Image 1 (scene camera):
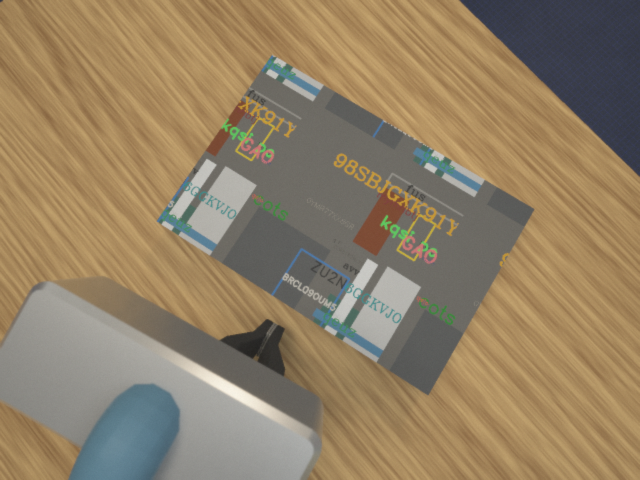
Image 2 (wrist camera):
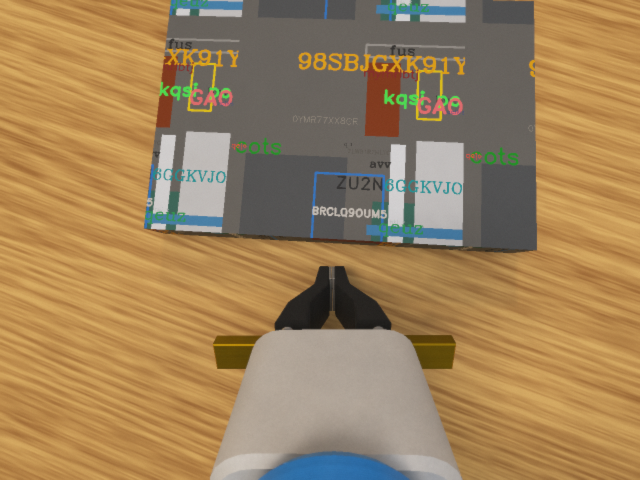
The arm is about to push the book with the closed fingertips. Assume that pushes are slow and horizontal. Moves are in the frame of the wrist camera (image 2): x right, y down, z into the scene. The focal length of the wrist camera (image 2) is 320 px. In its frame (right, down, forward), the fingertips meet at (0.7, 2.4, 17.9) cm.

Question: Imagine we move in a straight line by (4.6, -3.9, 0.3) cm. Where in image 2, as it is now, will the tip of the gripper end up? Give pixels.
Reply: (412, 213)

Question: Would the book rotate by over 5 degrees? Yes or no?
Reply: Yes
